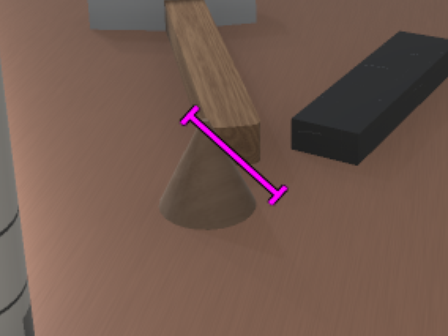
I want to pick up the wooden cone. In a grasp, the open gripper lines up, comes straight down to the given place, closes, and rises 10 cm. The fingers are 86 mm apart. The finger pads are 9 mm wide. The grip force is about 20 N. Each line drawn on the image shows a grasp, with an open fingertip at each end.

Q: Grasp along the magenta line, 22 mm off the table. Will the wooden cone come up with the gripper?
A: No.
